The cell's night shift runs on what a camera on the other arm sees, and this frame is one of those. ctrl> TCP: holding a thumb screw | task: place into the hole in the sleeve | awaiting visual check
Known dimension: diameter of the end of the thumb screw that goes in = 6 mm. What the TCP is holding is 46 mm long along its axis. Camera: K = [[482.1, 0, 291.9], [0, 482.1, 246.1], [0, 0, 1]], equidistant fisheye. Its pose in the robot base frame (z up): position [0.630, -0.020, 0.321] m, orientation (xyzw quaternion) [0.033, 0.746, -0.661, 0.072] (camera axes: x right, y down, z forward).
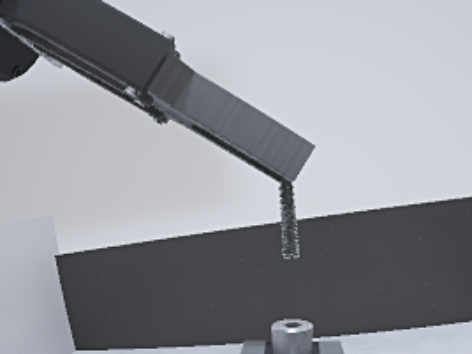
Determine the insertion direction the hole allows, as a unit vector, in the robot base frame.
[0.15, 0.00, -0.99]

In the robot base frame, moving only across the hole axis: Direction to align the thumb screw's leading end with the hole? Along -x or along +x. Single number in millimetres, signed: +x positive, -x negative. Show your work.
Move right ≈ 0.4 mm, along [-0.99, -0.05, -0.15]
Move to the far side ≈ -1.1 mm, along [0.05, -1.00, 0.01]
x: 0.4 × -0.99 + -1.1 × 0.05 = -0.5 mm
=> -0.5

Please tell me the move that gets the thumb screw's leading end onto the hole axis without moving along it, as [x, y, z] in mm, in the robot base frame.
[-0.4, 1.1, -0.1]

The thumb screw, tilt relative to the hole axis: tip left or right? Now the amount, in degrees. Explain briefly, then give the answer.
Tip at (291, 256)
20 mm back along its center line: (287, 201)
If it were straight, that would be at (291, 200)
The difference has a component of 3.8 px left
At about 2.83 px/mm, that's 3.8 / 2.83 = 1.3 mm
Its tail end leans asin(1.3 / 20) = 4° that way, so its tip points right
=> Right, 4°

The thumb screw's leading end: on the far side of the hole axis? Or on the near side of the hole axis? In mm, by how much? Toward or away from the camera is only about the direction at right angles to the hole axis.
Can't tell exactly from this view: somewhere between 6.0 mm to the near side and 4.0 mm to the far side. I'd look again from closer, or from another side.

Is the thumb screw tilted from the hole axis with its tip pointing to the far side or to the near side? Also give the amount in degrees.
Far side, 4°

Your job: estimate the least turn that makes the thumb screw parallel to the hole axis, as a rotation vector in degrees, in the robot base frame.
[4, -4, 1]

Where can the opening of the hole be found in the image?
(292, 324)

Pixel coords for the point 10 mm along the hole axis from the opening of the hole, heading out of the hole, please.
(292, 298)

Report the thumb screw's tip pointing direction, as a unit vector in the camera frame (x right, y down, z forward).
[0.07, 0.98, 0.19]

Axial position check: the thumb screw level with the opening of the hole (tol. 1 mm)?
No

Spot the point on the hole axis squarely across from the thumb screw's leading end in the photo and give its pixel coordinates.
(292, 257)

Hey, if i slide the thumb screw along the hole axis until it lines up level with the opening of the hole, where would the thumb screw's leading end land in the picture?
(291, 323)

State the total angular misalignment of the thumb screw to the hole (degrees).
5°
